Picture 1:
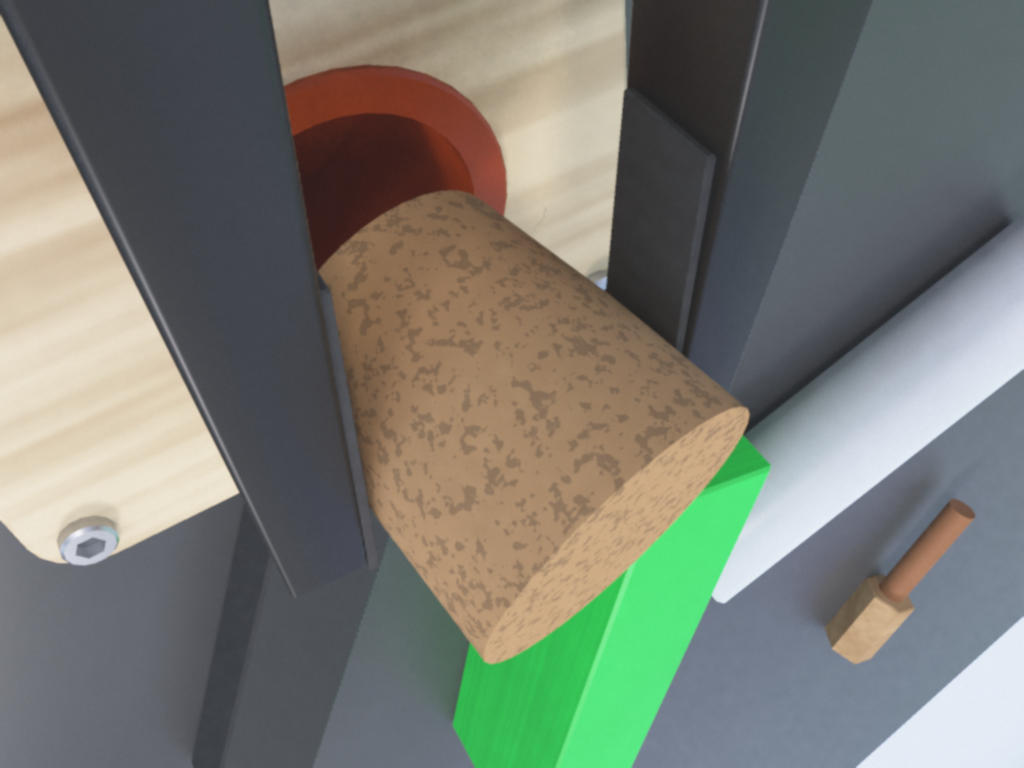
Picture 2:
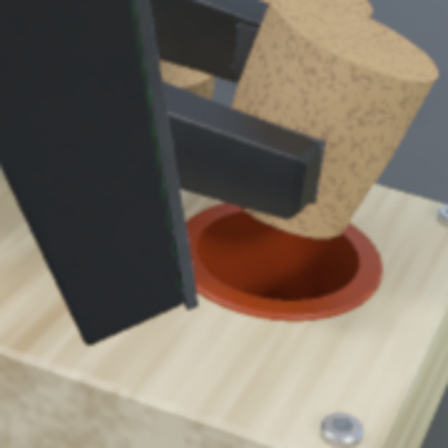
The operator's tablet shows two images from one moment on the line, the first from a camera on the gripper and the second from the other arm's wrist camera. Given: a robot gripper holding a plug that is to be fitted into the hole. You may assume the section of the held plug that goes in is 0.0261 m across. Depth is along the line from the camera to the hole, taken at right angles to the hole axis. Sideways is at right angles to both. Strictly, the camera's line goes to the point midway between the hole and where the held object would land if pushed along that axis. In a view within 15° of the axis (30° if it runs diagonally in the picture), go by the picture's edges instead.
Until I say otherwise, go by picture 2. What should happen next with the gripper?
Tilt the plug's tail end 16° left and 7° towards the camera, pivoting on its leading end. Move the plug 0.1 cm right. Then slide it straight in.
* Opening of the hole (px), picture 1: [350, 241]
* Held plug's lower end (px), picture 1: [391, 298]
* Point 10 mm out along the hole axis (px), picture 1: [395, 304]
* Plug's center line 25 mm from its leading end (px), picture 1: [587, 503]
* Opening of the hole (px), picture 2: [278, 252]
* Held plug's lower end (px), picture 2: [279, 196]
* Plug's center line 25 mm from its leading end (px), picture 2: [345, 57]
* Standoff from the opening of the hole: 1.0 cm
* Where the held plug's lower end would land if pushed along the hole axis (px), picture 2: [271, 251]
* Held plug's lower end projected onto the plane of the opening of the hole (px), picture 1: [346, 233]
